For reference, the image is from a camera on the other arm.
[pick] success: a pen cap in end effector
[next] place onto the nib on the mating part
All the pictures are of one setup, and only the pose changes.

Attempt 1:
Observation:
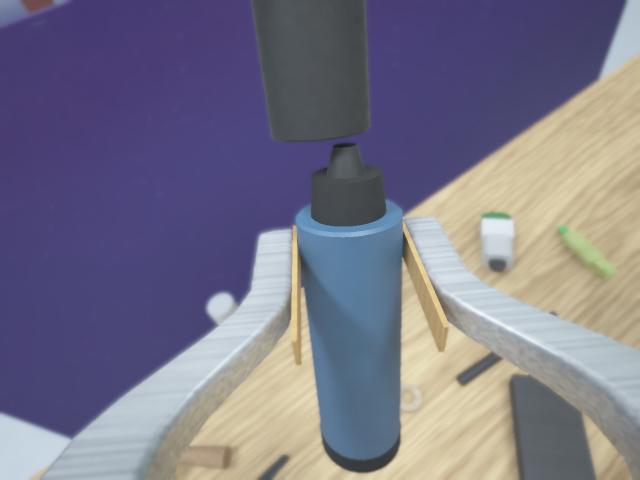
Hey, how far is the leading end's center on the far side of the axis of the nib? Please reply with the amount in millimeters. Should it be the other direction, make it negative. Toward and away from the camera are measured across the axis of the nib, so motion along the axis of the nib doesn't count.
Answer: 4
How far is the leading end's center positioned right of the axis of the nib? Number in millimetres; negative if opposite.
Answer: -4
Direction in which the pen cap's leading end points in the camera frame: [0.10, 0.90, 0.42]
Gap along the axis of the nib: 2 mm

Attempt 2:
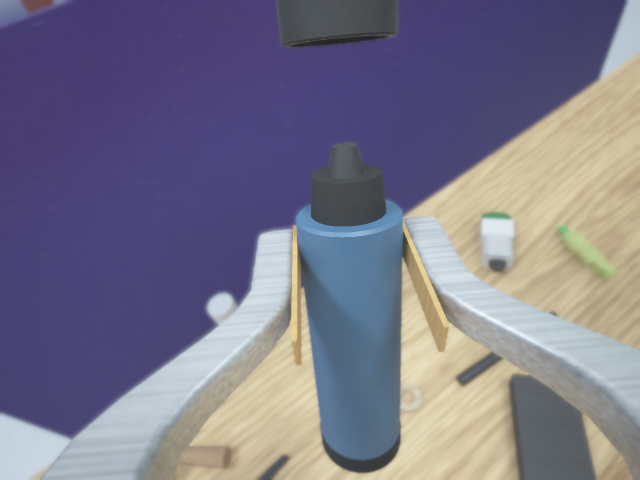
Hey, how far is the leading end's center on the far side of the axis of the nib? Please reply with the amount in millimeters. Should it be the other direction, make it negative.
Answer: 0
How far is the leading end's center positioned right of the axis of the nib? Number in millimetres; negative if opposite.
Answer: 0
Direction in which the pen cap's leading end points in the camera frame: [0.08, 0.90, 0.43]
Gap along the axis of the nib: 16 mm

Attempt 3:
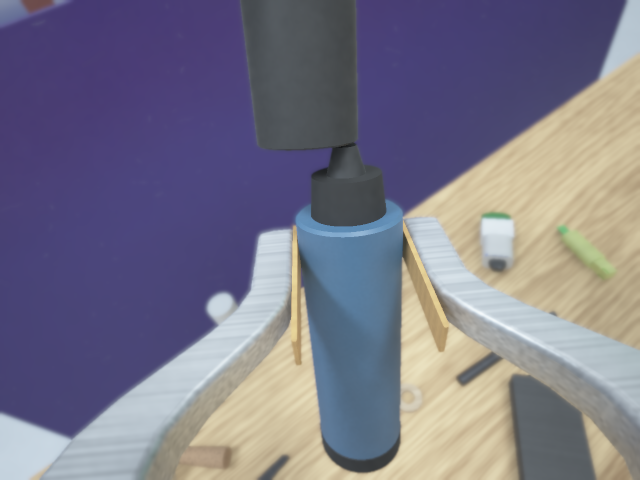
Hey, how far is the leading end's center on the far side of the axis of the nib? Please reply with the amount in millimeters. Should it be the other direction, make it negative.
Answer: 2
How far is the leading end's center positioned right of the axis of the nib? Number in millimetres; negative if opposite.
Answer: -7
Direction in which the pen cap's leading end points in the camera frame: [0.06, 0.92, 0.39]
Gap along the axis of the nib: 1 mm
